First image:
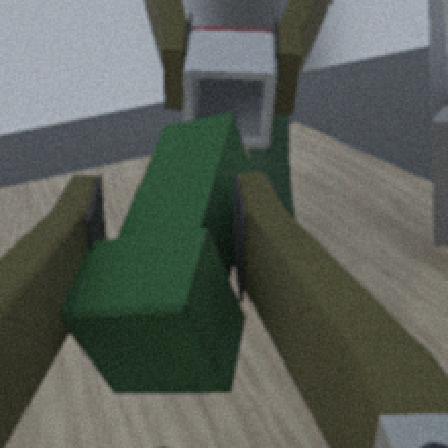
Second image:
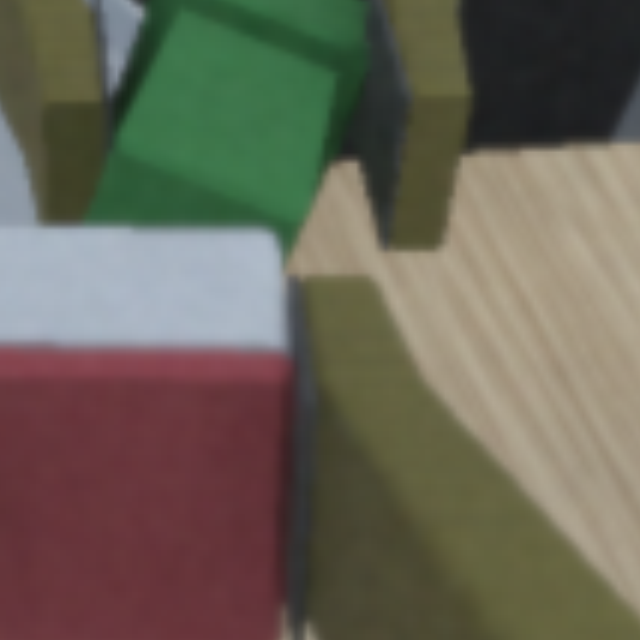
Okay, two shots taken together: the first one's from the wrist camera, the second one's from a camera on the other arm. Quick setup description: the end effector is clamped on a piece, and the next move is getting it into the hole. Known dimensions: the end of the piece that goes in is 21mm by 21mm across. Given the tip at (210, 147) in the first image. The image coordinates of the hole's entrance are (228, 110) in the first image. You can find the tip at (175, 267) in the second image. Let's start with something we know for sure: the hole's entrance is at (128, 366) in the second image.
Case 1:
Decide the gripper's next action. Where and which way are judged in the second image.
Tilt the piece's rear end 8 deg left, pivoting on its tip. Turn it 20 deg clockwise, as seen from its rear end. Move the piece 0.4 cm left and 0.2 cm away from the camera. Then push it straight in.

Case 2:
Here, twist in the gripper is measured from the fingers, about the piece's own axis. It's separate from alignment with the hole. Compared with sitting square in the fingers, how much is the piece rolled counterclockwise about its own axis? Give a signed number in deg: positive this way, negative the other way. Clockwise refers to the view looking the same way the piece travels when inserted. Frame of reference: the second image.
20

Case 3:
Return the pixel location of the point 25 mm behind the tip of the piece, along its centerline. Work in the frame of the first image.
(192, 204)

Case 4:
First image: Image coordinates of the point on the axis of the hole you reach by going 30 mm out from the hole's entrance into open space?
(223, 172)

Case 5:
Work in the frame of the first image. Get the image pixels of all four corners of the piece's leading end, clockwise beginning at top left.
(168, 126), (231, 114), (250, 168), (191, 177)

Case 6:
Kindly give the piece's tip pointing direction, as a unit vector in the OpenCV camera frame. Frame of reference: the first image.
[0.22, -0.69, 0.69]

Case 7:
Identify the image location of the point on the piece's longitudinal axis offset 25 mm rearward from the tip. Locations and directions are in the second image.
(204, 184)

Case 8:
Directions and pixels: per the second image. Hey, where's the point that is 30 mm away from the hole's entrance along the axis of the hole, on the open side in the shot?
(134, 248)

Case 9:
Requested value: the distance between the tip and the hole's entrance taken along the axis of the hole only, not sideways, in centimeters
2.1

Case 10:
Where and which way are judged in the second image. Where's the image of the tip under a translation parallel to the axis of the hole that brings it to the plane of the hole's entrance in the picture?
(174, 352)

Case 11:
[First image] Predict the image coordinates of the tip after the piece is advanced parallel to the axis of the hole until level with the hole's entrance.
(214, 106)
